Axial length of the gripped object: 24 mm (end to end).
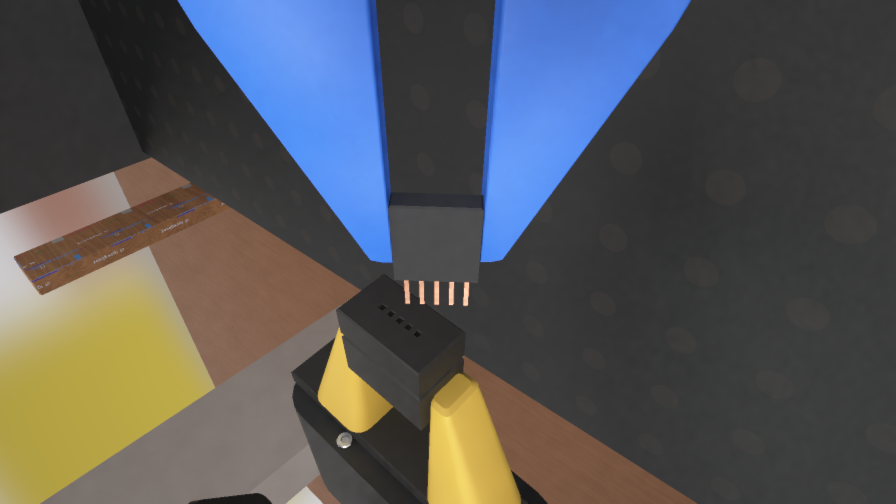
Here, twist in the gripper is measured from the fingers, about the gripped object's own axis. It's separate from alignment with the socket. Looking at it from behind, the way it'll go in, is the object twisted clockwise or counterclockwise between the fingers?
clockwise
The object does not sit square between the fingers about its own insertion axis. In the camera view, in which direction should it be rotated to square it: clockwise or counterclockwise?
Counterclockwise
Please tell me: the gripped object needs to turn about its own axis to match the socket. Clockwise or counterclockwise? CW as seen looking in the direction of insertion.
Clockwise
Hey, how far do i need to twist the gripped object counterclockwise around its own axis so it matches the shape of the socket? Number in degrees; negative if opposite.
-40
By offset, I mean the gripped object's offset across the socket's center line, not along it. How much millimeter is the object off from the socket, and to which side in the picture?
7 mm to the right
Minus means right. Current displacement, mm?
-7 mm
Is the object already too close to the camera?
Yes
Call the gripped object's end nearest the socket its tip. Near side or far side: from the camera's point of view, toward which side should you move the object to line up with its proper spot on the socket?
Far side
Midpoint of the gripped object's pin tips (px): (436, 302)
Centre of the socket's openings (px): (399, 319)
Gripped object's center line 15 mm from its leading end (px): (436, 241)
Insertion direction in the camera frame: [-0.01, 0.69, 0.72]
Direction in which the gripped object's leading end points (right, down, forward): [-0.01, 0.69, 0.72]
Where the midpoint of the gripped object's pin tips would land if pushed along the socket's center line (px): (436, 351)
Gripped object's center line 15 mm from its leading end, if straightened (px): (436, 241)
